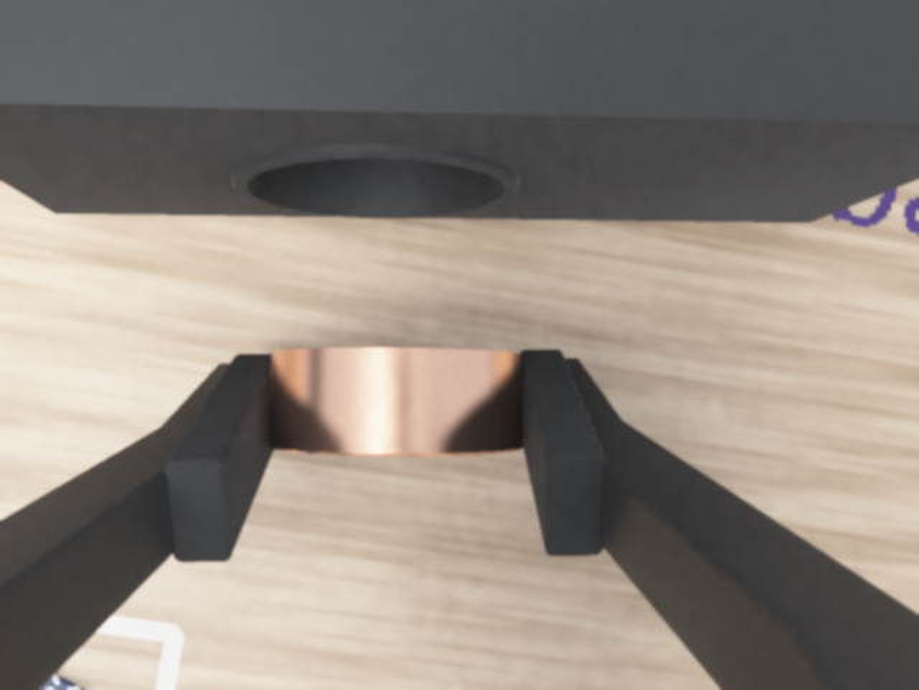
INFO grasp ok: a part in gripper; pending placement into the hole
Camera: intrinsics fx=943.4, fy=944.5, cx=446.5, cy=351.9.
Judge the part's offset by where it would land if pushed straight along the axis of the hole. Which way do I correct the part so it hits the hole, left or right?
left
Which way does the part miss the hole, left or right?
right
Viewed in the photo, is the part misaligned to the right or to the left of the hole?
Right
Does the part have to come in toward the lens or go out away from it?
in
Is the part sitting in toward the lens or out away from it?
out
